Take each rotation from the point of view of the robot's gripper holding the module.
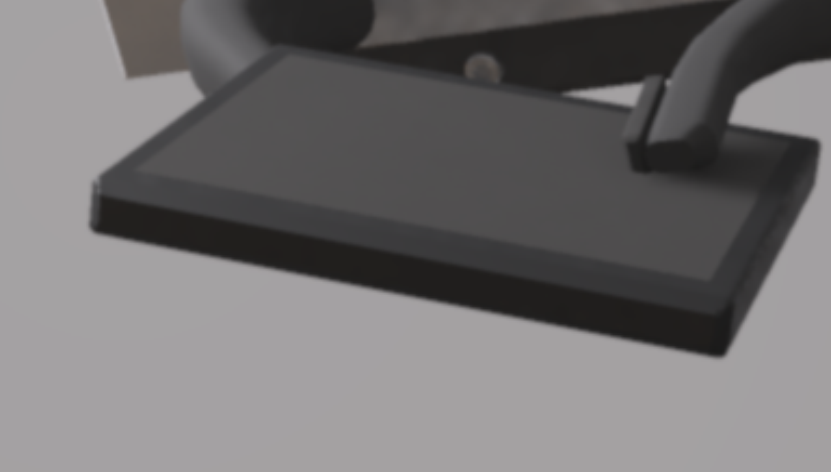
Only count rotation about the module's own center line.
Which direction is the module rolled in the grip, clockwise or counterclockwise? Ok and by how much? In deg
17.5 degrees counterclockwise
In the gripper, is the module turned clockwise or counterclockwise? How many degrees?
17.5 degrees counterclockwise
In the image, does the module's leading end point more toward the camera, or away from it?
Toward
